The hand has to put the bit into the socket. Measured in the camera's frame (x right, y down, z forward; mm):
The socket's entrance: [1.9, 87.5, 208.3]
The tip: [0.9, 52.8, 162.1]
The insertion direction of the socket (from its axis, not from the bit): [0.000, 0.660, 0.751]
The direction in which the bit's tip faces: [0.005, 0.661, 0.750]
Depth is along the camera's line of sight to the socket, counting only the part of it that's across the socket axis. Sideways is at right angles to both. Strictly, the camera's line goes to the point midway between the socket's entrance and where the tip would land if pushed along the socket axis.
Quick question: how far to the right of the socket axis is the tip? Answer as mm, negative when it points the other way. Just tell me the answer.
-1.0

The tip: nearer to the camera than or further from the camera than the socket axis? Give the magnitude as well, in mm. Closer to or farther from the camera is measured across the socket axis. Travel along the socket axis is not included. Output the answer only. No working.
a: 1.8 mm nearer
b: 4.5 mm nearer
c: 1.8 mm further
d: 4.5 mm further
b

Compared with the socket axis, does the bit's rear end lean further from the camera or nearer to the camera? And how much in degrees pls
0.1° further

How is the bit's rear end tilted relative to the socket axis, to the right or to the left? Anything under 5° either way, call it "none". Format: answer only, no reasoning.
none
